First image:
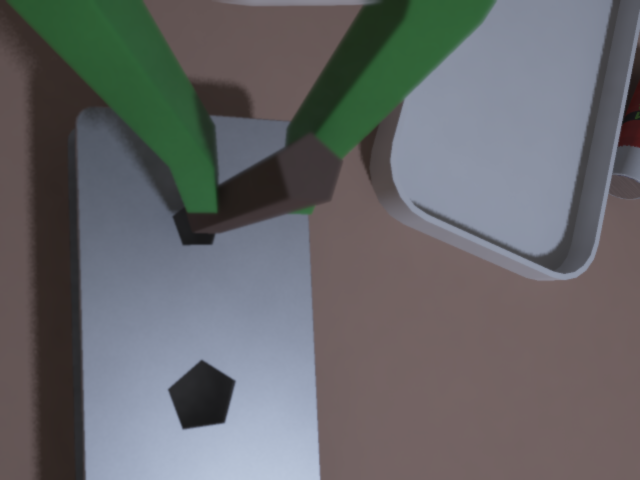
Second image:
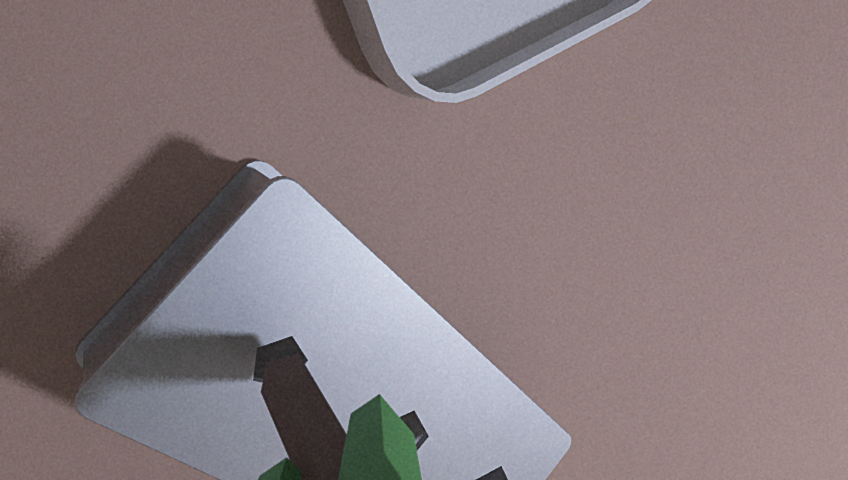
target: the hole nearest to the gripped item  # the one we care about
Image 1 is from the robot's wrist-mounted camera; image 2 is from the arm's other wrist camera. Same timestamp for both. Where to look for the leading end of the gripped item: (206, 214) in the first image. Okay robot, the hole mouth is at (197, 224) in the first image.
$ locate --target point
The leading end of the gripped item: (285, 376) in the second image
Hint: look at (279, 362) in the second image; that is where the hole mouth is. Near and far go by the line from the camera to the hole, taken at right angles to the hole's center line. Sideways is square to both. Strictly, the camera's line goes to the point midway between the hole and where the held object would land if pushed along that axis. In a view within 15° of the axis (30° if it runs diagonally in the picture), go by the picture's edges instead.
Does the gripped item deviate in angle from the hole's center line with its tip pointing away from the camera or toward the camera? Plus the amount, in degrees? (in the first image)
3° away
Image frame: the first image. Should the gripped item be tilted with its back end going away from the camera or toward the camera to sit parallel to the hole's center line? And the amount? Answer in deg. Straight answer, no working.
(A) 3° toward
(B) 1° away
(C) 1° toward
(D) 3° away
D
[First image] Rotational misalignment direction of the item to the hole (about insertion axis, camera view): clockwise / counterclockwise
clockwise
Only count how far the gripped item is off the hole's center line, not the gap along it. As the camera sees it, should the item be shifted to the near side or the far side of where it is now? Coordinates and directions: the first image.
the near side
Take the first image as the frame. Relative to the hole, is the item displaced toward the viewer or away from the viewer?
Away from the viewer
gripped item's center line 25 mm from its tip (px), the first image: (230, 203)
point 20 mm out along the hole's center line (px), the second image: (305, 403)
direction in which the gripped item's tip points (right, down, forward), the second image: [-0.47, -0.32, 0.83]
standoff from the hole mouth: 9 mm
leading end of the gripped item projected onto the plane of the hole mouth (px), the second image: (274, 358)
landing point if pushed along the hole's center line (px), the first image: (196, 217)
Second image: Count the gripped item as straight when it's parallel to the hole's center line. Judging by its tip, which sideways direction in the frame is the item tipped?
Right
